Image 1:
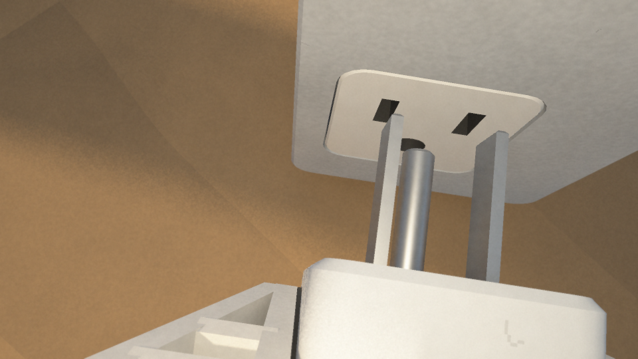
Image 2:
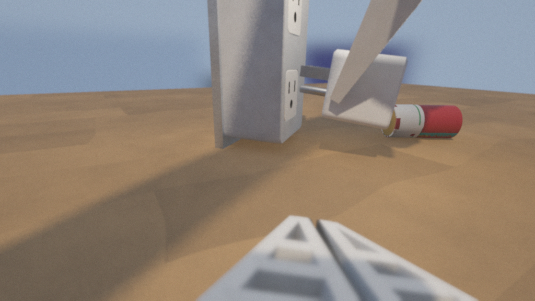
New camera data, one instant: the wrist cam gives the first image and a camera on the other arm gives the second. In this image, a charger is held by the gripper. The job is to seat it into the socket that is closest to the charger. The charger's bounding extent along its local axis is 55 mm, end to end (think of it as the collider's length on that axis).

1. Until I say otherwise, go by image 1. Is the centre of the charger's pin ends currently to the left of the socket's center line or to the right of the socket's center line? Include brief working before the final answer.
Tip at (430,141), socket at (417,131)
Gap along the axis ≈ 6.1 mm
Pushed straight in, it lands at (433,101)
Its miss has a component of 13.4 px to the right
Scale that way ≈ 6.77 px/mm
Offset = 13.4 / 6.77 = 2.0 mm
Answer: right
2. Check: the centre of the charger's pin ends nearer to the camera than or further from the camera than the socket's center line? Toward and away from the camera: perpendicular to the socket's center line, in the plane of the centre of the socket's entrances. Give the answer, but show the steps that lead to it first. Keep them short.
Image 1: tip at (430,141), socket at (417,131)
Image 2: tip at (301,78), socket at (291,94)
Let g be the gap along the axis, d the offset away from image 1's camera, and s the offset to the right in image 1
s ≈ 2.0 mm
In image 1 it looks 1.2 mm out along the axis: 0.9 g + 0.43 d - 0.01 s = 1.2
In image 2 it looks -10.2 mm across the axis (down is positive): 0.93 d - 0.37 s = -10.2
Solving: g = 6.2 mm, d = -10.2 mm
Answer: nearer
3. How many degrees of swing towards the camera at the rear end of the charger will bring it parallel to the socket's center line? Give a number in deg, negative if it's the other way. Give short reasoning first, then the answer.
If it were straight, the charger would be seen about 66° from end-on
It's seen about 72° from end-on
Its rear end leans 72 - 66 = 6° further from the camera, so its tip points nearer to the camera
Answer: +6
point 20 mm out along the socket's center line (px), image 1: (407,254)
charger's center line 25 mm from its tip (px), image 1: (410,330)
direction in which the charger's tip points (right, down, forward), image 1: [0.15, -0.97, 0.21]
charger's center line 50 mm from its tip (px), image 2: (386,92)
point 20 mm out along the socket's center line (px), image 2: (322,96)
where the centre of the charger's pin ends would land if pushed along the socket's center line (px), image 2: (292,78)
